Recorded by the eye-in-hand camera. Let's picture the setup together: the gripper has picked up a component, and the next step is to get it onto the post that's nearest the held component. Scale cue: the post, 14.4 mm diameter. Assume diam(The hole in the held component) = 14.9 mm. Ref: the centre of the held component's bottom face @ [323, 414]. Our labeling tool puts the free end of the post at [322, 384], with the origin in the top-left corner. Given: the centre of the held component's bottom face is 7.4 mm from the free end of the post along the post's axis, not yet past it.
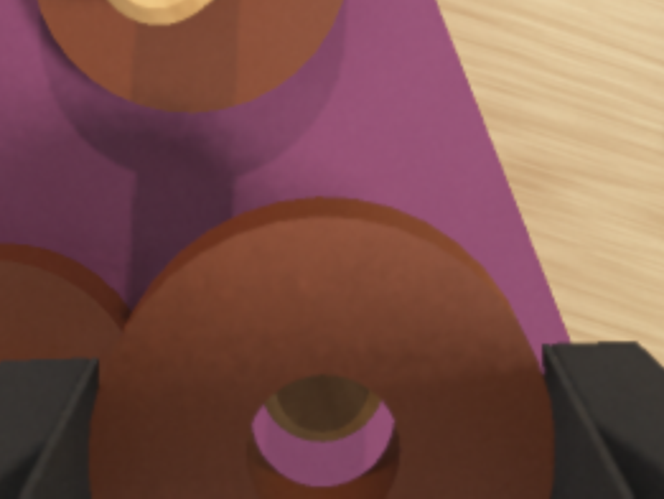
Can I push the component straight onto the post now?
Yes. It's lined up and straight, so push it straight on.
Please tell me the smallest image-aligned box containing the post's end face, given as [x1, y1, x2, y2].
[275, 336, 369, 432]
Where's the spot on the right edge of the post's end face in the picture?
[369, 383]
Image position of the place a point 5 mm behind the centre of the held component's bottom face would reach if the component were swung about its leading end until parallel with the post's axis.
[323, 435]
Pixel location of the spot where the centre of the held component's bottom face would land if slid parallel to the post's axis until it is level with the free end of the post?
[322, 385]
